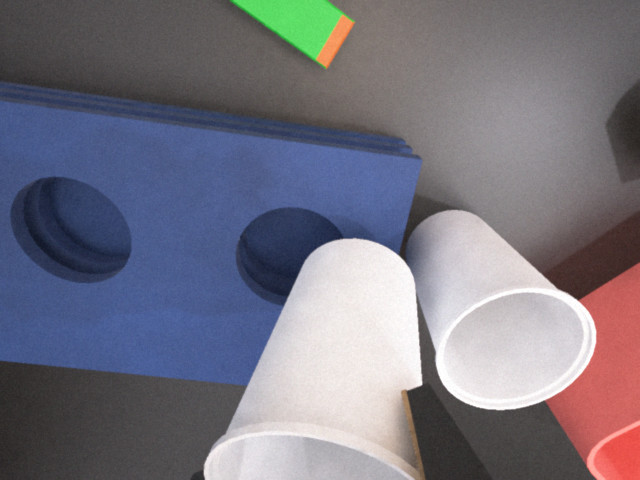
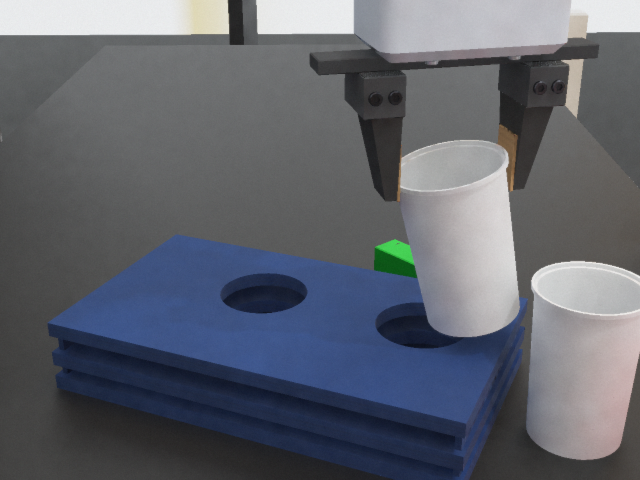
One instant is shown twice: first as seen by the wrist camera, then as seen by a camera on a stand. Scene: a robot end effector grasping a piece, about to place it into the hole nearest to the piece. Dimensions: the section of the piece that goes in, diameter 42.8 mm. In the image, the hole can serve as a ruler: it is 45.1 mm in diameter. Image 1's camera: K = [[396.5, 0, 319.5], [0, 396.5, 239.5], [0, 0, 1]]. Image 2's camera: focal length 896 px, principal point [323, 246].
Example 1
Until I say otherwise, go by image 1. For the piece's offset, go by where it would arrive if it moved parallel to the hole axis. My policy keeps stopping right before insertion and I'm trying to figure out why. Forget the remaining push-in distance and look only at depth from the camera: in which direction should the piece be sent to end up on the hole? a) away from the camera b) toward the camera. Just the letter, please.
b
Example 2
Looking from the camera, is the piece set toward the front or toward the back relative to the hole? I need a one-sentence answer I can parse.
It is set toward the back.
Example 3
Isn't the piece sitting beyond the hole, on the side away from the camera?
Yes
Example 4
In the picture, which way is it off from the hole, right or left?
right
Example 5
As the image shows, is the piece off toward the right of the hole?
Yes
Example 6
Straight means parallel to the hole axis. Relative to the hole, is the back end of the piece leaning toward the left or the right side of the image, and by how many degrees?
Toward the left side, 11 degrees
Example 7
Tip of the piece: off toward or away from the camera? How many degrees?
Toward, 6°
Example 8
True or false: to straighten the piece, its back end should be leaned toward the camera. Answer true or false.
true
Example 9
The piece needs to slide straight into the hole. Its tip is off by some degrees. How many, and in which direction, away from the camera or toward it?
6 degrees, toward the camera.
